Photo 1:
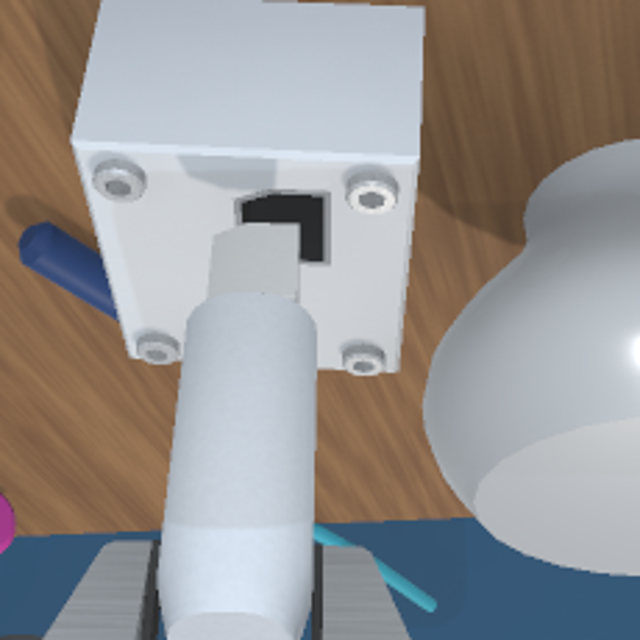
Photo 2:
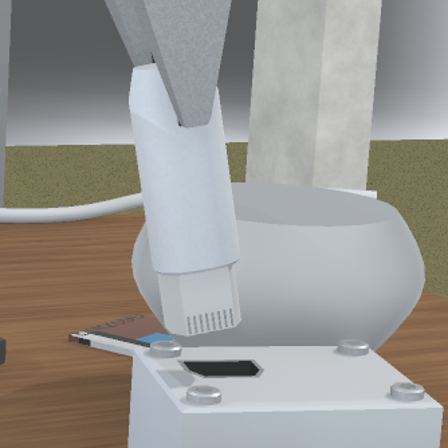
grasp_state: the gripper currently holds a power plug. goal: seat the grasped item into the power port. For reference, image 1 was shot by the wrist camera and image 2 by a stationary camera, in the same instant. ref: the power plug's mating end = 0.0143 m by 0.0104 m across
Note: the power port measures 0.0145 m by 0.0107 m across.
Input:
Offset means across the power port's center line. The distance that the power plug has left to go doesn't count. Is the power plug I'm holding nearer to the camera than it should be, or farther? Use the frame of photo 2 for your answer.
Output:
It's nearer than it should be.

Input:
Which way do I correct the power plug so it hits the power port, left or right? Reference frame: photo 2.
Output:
right

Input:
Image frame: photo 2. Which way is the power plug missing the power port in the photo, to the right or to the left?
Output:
It's missing it to the left.

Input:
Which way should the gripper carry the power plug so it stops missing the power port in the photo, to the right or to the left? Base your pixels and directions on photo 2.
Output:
It should carry it to the right.

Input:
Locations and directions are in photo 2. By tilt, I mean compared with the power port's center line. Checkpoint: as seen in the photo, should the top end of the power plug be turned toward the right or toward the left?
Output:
right

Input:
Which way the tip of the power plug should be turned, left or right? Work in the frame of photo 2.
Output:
It should be turned to the left.
